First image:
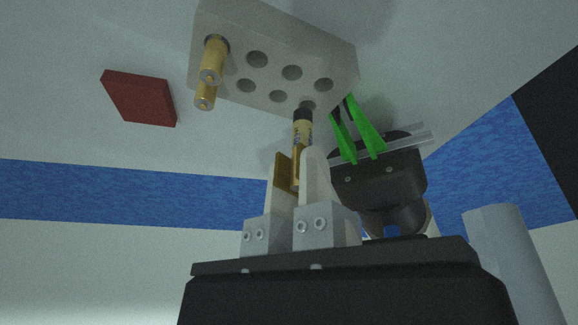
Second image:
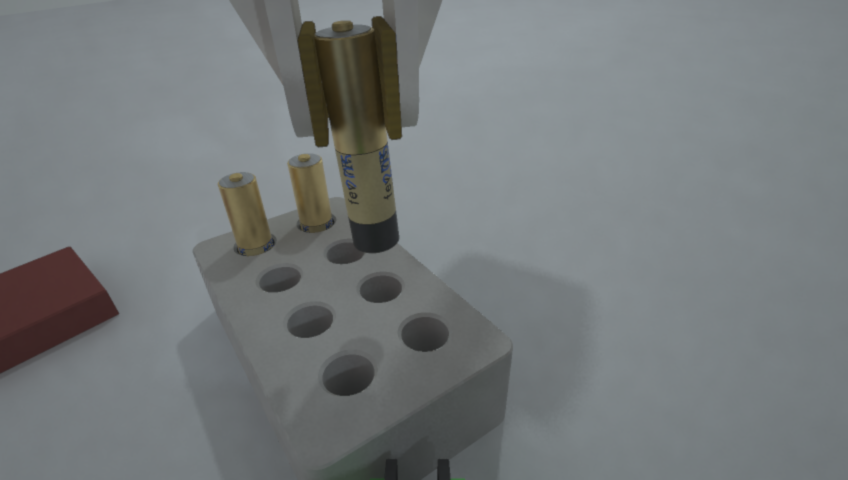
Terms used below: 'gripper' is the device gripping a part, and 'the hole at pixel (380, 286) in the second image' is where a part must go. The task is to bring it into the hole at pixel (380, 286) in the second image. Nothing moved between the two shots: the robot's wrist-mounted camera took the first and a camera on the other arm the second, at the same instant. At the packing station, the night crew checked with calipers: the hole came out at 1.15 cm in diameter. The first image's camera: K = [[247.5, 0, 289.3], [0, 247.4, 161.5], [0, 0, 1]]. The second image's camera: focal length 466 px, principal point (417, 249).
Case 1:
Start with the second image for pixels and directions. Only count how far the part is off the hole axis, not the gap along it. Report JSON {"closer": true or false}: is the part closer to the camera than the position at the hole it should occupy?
{"closer": true}
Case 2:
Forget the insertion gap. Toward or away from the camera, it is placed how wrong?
Too much toward the camera
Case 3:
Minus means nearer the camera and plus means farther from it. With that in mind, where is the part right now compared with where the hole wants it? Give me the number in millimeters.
-10 mm
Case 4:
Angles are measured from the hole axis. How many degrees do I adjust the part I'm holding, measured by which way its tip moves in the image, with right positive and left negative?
-2°
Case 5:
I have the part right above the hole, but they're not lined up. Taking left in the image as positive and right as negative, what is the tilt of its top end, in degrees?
2°
